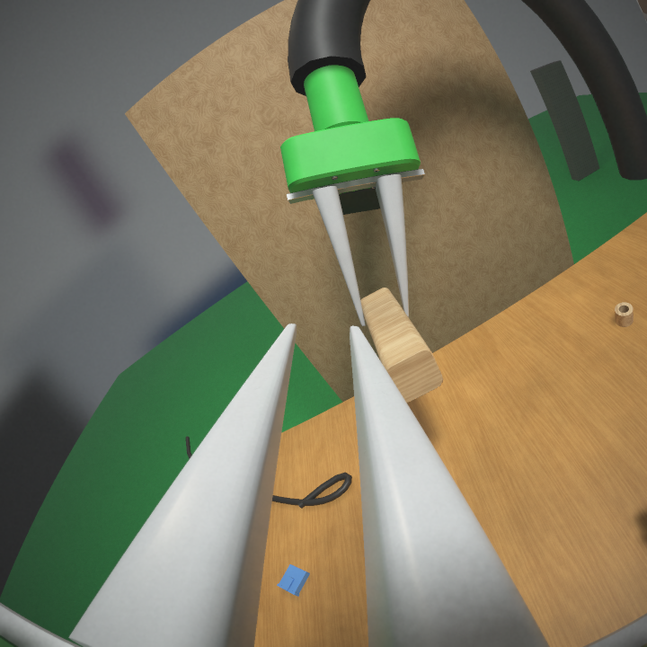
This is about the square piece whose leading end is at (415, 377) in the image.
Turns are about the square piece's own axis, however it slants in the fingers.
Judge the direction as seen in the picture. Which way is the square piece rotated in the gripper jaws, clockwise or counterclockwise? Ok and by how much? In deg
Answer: counterclockwise, 17.1°
